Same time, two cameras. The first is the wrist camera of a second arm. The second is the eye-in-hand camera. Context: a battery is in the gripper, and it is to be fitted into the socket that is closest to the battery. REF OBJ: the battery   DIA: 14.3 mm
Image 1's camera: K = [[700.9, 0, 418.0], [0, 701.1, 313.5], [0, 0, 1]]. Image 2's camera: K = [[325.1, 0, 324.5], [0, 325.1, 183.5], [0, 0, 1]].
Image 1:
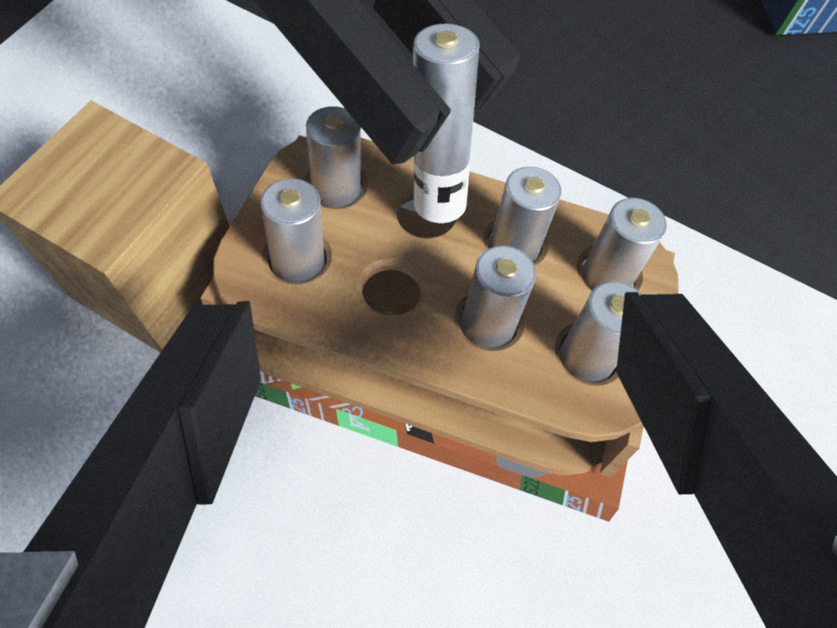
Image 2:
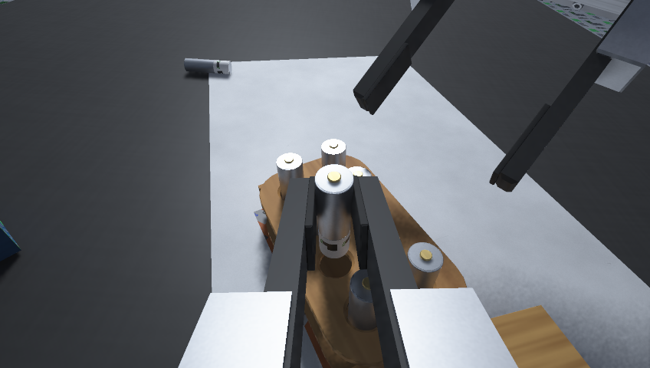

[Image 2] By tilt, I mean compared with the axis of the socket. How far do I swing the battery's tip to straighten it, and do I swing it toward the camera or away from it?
6°, toward the camera

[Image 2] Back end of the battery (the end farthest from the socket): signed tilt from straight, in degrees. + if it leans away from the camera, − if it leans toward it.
-6°

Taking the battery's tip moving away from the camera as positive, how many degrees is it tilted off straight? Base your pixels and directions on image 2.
6°

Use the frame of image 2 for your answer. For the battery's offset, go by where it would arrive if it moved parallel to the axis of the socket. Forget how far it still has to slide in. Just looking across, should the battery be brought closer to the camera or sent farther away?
closer

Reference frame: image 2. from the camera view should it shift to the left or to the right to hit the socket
to the right

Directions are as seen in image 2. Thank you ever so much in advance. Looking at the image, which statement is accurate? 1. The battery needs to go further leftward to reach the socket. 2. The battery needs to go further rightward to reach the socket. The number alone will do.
2
